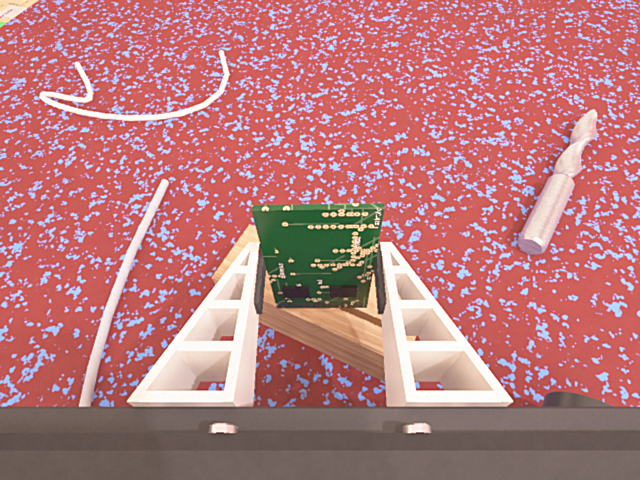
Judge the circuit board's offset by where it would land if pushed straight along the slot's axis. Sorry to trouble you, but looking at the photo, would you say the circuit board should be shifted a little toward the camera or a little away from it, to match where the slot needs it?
away

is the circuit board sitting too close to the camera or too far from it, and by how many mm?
too close to the camera, 1.3 mm

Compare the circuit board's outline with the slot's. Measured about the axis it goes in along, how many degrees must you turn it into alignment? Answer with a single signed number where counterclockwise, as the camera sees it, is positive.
-26 degrees

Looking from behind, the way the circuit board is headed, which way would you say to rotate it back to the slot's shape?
Clockwise.

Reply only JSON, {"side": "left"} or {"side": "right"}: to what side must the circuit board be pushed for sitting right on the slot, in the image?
{"side": "right"}

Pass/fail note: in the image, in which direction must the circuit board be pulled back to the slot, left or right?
Right
